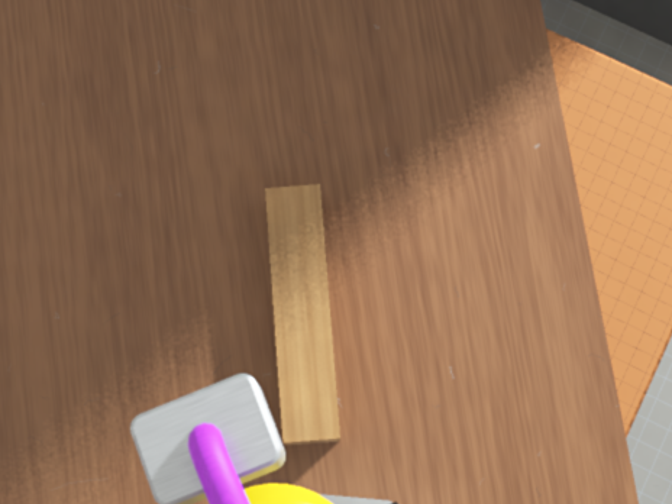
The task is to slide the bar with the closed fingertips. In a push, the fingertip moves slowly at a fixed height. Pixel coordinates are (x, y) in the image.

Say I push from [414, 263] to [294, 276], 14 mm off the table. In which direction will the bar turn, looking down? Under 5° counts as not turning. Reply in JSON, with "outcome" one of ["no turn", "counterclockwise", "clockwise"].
{"outcome": "counterclockwise"}
